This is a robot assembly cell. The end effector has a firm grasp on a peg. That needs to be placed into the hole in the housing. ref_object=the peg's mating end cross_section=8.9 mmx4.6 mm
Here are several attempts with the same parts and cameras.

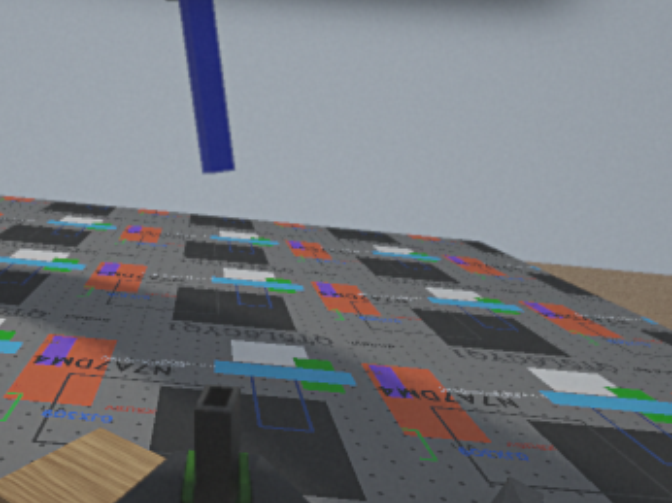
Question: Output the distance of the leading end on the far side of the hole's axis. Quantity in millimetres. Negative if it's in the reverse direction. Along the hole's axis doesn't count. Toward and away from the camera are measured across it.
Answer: +4

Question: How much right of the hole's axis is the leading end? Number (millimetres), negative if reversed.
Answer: 0

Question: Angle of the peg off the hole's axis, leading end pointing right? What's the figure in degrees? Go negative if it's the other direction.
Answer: +8

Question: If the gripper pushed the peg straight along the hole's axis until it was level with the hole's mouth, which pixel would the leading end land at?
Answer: [216, 388]

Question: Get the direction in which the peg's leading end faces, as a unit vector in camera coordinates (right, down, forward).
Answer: [0.14, 0.97, 0.19]

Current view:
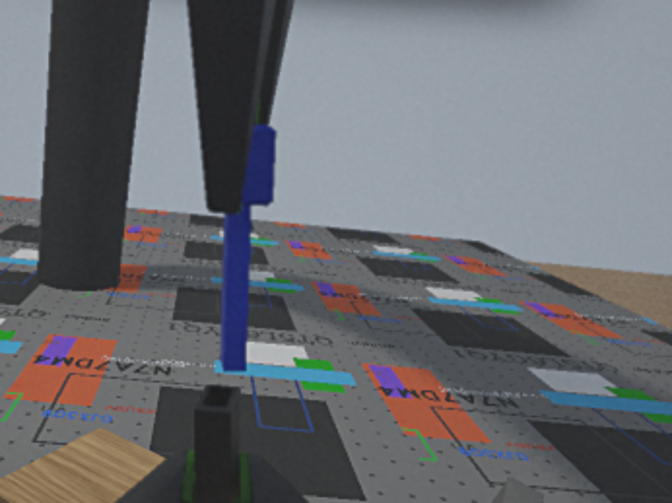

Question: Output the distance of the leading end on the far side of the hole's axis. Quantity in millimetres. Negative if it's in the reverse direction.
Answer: +6

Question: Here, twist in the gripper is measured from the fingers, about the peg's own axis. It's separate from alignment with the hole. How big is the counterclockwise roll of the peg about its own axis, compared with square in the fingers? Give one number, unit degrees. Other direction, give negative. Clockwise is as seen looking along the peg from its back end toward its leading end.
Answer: +15

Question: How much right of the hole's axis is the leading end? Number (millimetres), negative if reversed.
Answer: +3

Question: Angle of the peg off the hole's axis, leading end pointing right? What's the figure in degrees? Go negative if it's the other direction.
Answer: -1

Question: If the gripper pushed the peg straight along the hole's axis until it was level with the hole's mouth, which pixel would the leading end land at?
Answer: [232, 383]

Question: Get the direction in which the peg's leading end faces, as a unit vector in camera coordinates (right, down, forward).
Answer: [-0.02, 0.99, 0.13]

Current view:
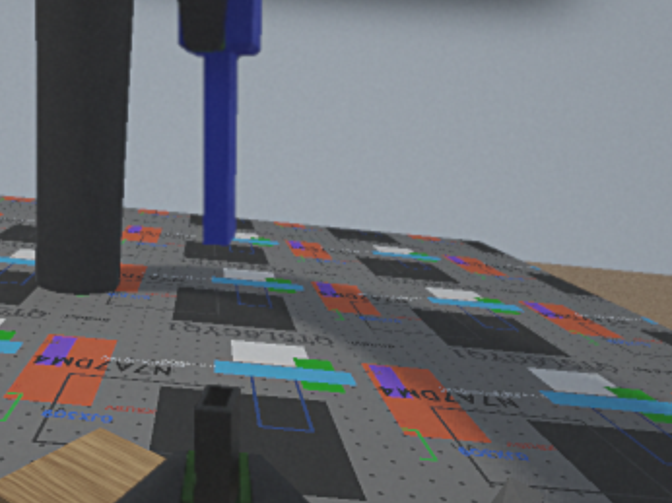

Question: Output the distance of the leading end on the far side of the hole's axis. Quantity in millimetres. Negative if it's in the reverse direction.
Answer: 0

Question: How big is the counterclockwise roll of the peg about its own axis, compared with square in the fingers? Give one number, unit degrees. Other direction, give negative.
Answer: 0

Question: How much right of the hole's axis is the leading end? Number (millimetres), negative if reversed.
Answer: 0

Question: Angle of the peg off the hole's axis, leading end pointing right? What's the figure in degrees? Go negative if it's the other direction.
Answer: 0

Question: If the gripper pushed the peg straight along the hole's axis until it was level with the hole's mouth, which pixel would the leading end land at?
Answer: [218, 396]

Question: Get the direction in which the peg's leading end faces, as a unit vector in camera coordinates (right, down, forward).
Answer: [0.00, 0.97, 0.23]

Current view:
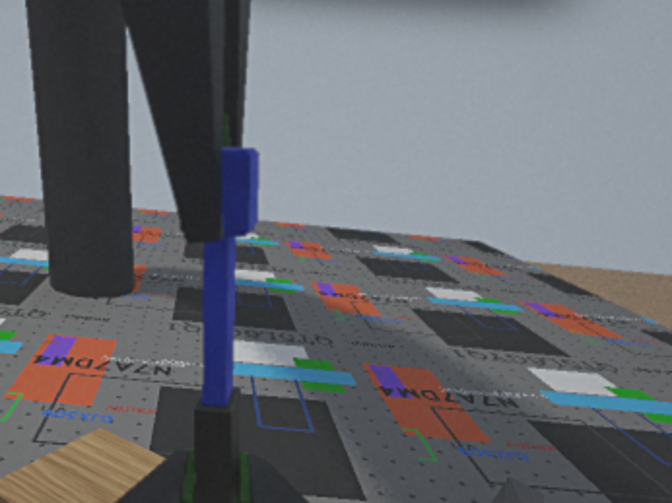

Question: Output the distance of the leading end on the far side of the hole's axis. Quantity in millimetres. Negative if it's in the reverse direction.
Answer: 0

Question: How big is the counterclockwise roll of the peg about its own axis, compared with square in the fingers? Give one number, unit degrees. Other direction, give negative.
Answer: 0

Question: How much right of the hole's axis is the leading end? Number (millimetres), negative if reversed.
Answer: 0

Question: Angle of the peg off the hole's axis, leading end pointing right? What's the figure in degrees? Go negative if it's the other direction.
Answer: 0

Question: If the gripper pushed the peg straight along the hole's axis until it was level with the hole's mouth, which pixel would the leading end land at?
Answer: [218, 396]

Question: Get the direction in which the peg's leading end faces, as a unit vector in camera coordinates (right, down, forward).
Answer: [-0.01, 0.97, 0.23]

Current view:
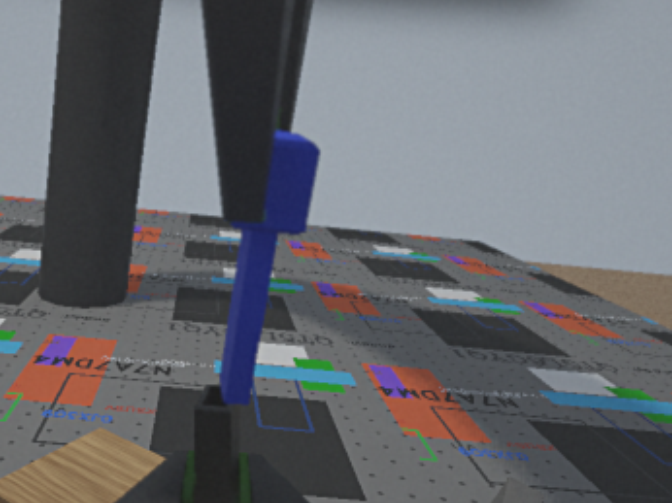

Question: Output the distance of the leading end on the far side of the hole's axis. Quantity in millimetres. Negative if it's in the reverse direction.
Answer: -5

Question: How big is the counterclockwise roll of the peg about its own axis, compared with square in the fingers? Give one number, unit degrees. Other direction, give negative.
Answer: +19

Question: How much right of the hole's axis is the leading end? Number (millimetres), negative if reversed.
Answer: +3

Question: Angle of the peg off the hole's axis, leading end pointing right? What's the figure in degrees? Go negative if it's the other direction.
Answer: -7

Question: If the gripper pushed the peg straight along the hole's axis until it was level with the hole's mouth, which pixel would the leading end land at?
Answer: [233, 408]

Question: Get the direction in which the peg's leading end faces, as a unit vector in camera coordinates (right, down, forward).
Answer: [-0.12, 0.93, 0.33]

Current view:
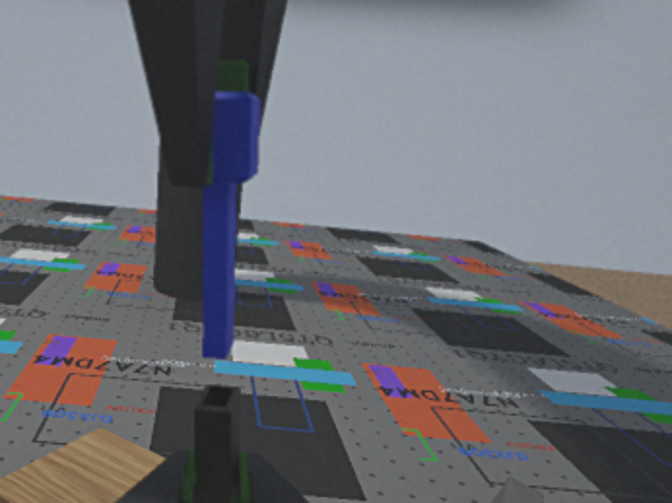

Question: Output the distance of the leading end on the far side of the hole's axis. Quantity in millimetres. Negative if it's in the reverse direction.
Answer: 0

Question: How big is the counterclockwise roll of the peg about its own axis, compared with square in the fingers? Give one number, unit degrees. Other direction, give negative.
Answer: +14

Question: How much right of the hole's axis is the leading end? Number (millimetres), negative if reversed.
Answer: 0

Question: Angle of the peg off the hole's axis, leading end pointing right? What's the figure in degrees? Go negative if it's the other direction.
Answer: 0

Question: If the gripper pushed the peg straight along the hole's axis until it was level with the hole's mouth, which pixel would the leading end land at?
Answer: [218, 396]

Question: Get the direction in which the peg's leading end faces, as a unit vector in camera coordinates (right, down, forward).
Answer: [0.00, 0.97, 0.23]

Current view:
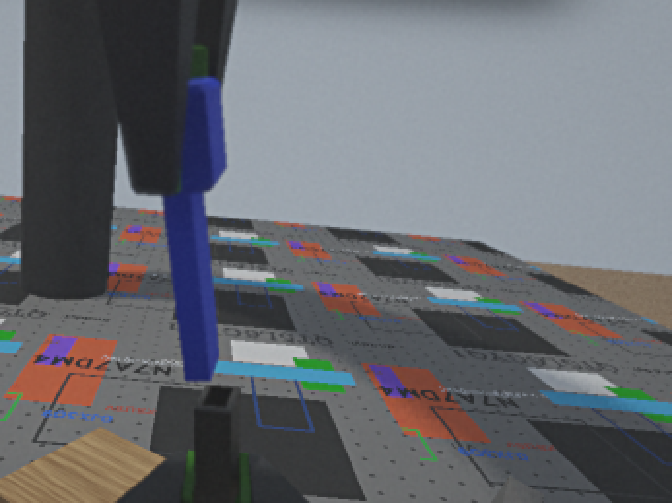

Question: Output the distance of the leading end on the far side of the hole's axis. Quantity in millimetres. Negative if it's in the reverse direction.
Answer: -12

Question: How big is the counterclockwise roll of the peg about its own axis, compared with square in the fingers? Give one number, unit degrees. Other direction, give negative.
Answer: 0

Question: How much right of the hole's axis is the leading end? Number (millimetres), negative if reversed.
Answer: -3

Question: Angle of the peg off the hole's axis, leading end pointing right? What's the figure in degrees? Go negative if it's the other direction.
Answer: +5

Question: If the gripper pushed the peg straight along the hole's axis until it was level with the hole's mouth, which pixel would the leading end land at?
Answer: [202, 424]

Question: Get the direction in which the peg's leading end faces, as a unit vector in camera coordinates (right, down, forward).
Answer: [0.10, 0.92, 0.38]

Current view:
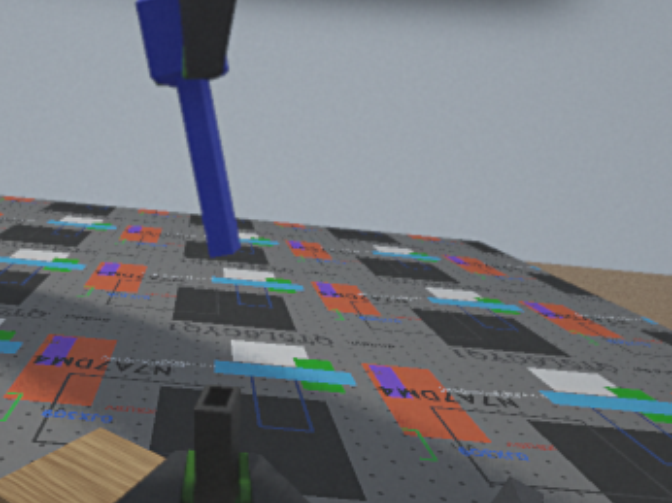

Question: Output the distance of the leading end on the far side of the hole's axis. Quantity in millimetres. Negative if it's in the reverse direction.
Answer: +4

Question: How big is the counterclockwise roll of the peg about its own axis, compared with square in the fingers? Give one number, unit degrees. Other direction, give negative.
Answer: -30

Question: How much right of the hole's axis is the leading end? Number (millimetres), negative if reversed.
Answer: +1

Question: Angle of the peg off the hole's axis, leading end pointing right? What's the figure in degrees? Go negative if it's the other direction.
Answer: +12

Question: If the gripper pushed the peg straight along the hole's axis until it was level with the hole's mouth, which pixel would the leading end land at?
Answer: [224, 387]

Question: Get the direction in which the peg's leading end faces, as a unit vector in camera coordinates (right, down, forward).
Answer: [0.20, 0.97, 0.15]
